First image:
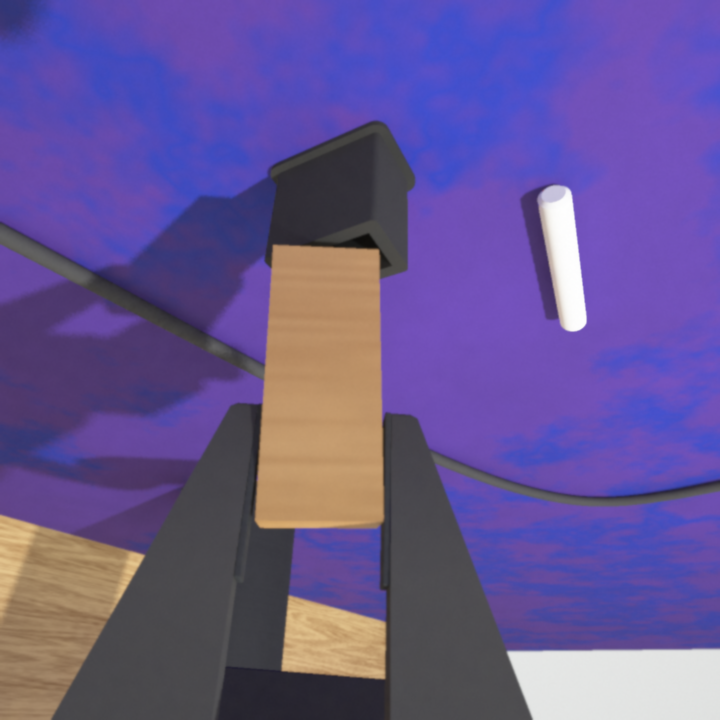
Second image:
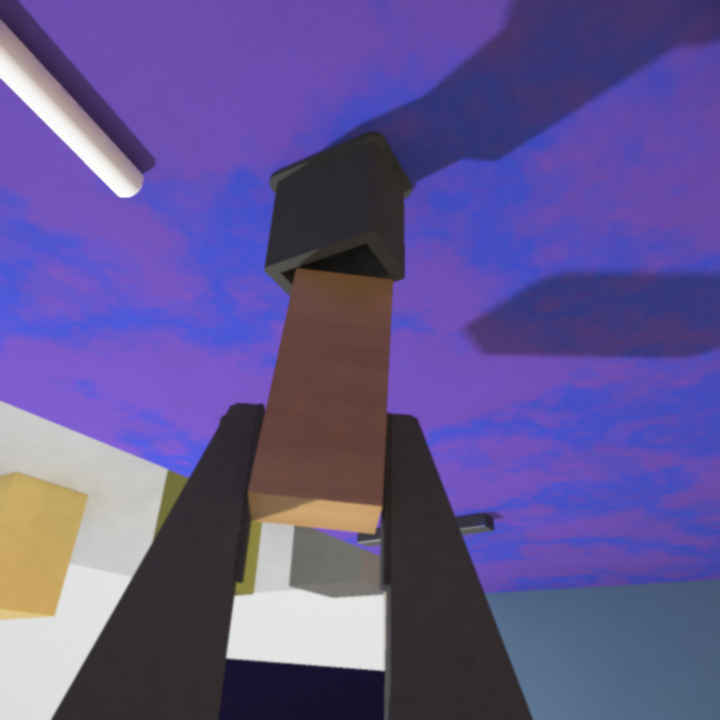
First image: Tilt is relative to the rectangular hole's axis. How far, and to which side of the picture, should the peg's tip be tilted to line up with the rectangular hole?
3° to the right

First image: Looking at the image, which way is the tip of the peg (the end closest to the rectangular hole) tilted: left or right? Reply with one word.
left

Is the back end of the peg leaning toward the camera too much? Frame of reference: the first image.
No

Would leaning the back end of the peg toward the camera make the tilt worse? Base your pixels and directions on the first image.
No

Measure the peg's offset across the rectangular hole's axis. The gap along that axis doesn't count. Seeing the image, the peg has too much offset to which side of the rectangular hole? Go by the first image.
The left

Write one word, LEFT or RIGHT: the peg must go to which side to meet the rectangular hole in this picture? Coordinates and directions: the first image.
RIGHT

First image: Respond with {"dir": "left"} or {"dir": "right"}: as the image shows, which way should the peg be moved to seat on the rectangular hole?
{"dir": "right"}

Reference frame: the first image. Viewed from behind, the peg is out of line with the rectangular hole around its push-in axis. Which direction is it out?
Clockwise

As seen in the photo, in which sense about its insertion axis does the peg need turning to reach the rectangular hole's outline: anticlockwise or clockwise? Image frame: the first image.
anticlockwise

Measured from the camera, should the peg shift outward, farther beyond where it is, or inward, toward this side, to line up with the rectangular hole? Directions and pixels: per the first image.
Outward
